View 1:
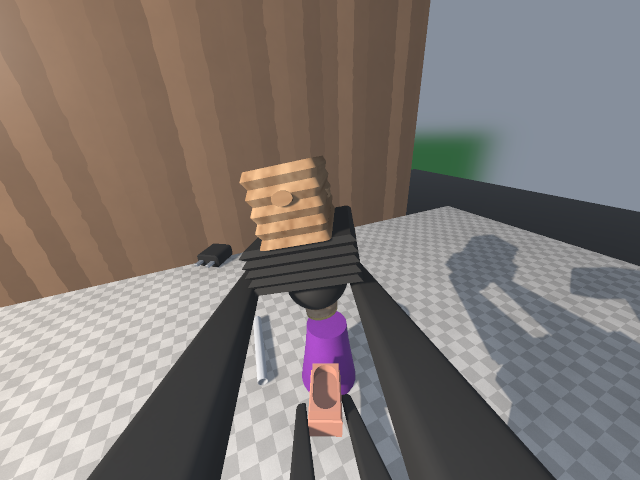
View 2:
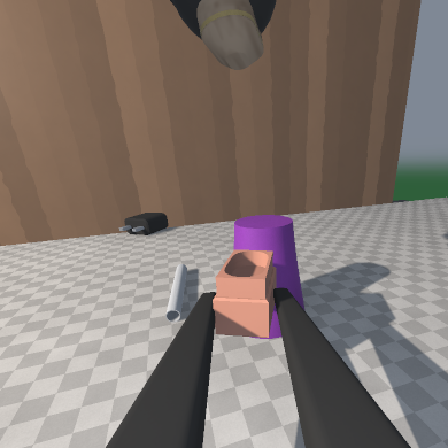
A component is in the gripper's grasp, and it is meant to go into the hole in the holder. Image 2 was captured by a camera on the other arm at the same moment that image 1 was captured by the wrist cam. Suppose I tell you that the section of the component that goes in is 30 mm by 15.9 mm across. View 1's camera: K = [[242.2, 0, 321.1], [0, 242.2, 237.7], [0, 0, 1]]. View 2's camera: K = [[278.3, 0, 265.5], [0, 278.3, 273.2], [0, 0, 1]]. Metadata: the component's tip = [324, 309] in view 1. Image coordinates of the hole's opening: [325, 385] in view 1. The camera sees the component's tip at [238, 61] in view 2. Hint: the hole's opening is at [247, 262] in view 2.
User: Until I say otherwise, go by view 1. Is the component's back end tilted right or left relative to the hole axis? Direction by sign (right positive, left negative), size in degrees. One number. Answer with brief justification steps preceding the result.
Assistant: Leading end at [324, 309]
50 mm back along its center line: [304, 222]
If it were straight, that would be at [324, 223]
The difference has a component of 20.3 px left
At about 2.13 px/mm, that's 20.3 / 2.13 = 9.5 mm
Its back end leans asin(9.5 / 50) = 11° that way, so its leading end points right
Answer: -11
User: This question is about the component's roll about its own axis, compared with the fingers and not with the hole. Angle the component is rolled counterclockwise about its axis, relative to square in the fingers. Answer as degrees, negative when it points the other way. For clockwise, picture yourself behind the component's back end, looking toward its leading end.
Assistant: -9
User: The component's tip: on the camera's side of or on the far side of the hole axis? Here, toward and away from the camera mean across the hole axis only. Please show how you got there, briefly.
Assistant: View 1: leading end at [324, 309], hole at [325, 385]
View 2: leading end at [238, 61], hole at [247, 262]
Let g be the gap along the axis, d the offset away from view 1's camera, and s the offset to the right in view 1
s ≈ -0.2 mm
In view 1 it looks 35.5 mm out along the axis: 0.55 g + 0.83 d = 35.5
In view 2 it looks 64.3 mm out along the axis: 0.93 g + 0.36 d - 0.06 s = 64.3
Solving: g = 70.7 mm, d = -4.1 mm
Answer: camera's side
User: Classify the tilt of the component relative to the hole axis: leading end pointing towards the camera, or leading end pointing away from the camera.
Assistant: towards
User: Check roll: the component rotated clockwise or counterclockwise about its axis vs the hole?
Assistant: clockwise
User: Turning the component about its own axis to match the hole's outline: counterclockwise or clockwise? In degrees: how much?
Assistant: 3° counterclockwise
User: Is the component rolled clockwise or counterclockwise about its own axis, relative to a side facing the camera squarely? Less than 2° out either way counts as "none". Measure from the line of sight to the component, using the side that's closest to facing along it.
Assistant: clockwise
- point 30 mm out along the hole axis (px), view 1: [325, 354]
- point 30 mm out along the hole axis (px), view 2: [245, 191]
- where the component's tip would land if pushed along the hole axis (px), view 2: [245, 265]
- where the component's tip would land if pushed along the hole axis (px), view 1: [325, 391]
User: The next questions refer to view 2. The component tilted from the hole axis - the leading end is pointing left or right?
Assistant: right
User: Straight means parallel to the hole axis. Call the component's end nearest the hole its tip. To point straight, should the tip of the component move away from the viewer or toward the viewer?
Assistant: away
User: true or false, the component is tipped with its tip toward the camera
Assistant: true
